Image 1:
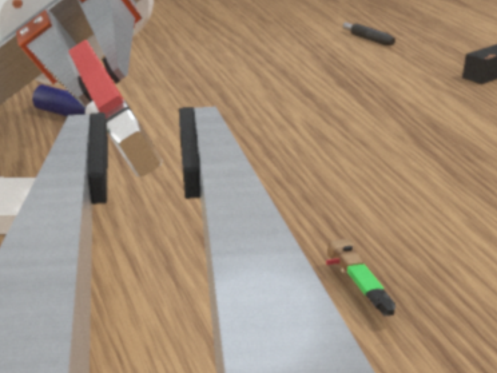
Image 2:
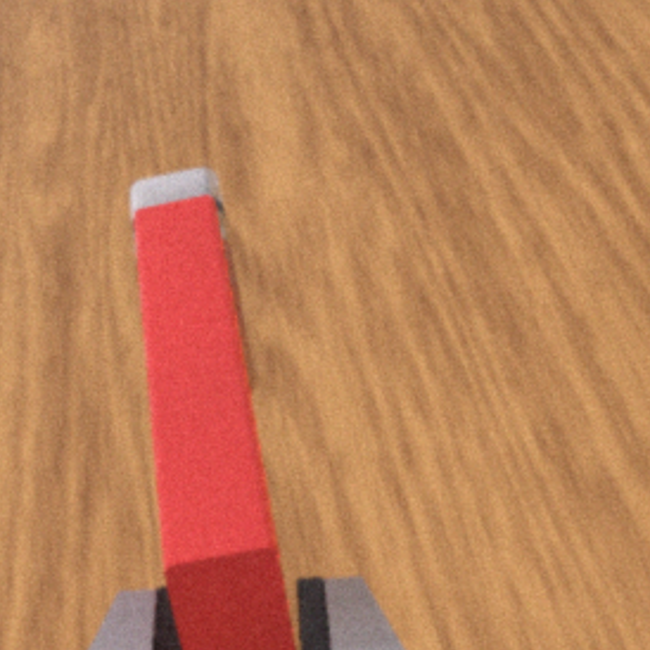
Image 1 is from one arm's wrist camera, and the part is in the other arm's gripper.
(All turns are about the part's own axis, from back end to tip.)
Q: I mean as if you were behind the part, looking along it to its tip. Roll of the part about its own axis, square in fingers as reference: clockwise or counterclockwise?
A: Counterclockwise
